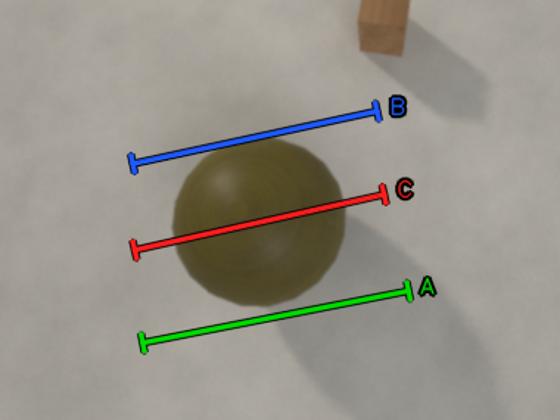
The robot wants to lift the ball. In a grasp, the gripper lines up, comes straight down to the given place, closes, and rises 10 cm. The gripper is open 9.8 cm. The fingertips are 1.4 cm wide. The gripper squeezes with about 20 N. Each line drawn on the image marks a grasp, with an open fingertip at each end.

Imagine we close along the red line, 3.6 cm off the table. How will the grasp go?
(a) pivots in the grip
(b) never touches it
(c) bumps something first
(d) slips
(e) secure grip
e
